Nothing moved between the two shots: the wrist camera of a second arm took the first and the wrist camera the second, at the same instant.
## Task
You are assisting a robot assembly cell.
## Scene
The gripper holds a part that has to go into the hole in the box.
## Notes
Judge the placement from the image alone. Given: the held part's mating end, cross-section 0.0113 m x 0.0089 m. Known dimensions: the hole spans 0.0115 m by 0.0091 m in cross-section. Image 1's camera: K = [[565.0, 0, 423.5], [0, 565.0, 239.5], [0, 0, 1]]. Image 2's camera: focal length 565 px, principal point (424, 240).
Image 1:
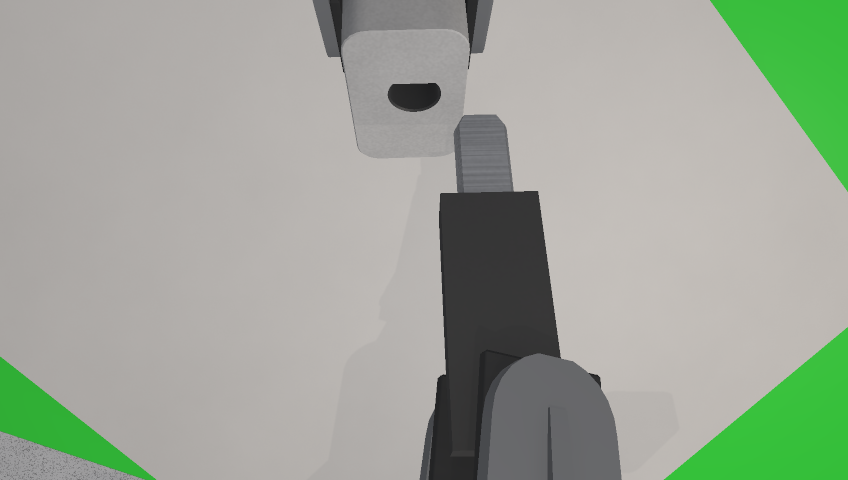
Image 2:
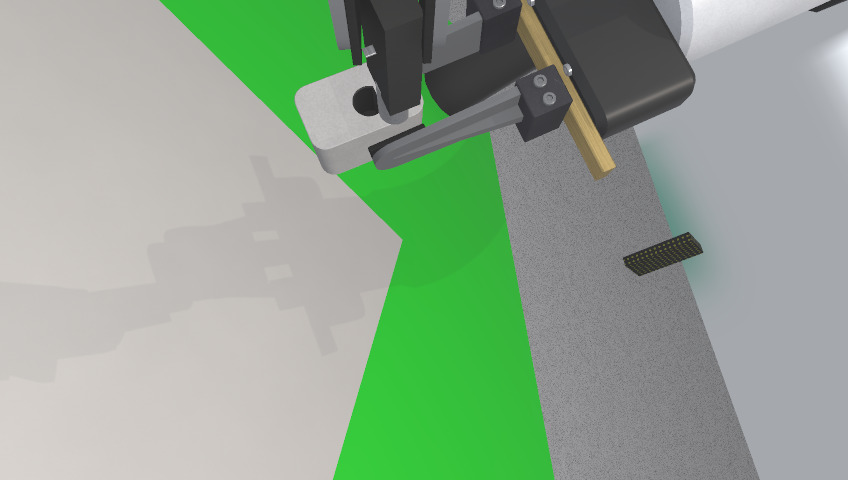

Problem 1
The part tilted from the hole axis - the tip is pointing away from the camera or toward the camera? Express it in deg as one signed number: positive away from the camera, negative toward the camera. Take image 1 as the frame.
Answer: 0.1

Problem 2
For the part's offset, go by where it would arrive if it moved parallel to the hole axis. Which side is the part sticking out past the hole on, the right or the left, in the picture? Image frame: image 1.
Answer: right

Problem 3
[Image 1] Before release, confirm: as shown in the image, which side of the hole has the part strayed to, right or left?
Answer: Right

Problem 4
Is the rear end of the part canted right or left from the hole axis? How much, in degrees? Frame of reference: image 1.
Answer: 0.6° left

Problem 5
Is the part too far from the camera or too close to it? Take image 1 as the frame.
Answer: Too close to the camera, by 4 mm.

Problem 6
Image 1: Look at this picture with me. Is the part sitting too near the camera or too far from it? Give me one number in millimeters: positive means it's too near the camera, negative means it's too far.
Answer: +4 mm
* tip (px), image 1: (479, 121)
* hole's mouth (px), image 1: (414, 94)
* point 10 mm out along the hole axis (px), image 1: (415, 129)
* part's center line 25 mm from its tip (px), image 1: (488, 224)
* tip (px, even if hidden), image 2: (394, 113)
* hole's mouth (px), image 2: (368, 100)
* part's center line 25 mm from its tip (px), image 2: (393, 78)
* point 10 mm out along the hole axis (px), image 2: (367, 88)
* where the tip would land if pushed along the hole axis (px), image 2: (395, 127)
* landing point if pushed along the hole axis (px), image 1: (474, 78)
